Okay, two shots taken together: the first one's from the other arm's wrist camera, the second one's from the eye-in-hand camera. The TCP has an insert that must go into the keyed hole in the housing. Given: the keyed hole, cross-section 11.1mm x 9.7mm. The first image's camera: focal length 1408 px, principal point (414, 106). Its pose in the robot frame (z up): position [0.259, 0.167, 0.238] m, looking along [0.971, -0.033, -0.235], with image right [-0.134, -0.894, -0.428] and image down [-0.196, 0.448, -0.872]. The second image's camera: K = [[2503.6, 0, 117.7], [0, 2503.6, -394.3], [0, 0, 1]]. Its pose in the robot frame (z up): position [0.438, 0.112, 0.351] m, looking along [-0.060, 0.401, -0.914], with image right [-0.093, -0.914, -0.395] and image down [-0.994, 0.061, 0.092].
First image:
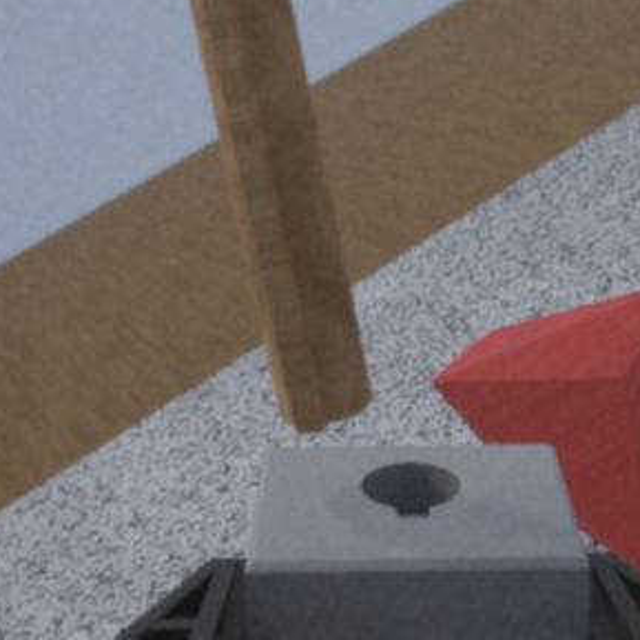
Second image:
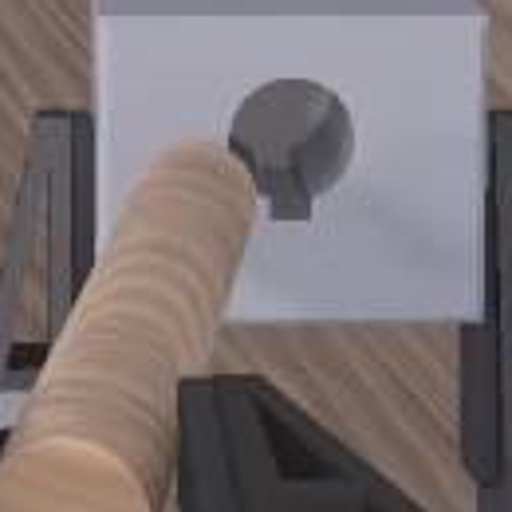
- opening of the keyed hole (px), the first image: (410, 484)
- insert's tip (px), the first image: (326, 405)
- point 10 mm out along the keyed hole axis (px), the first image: (411, 387)
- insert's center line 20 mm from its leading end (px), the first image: (283, 202)
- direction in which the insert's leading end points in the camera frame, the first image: [0.18, 0.96, 0.20]
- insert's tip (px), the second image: (196, 199)
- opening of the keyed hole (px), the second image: (291, 140)
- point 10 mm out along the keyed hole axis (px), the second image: (307, 177)
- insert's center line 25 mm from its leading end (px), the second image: (150, 312)
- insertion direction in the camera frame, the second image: [-0.04, -0.06, 1.00]
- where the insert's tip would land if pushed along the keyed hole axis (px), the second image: (187, 165)
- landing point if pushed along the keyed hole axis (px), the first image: (327, 495)

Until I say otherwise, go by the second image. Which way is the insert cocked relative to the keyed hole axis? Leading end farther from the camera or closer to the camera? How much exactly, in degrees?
3.7 degrees farther

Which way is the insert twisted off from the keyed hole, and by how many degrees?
Clockwise, 14.7°

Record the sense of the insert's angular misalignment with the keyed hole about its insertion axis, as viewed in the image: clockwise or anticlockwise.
clockwise

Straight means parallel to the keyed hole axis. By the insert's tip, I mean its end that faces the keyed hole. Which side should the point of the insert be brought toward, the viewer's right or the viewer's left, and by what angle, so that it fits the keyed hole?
The viewer's left, 10.2°
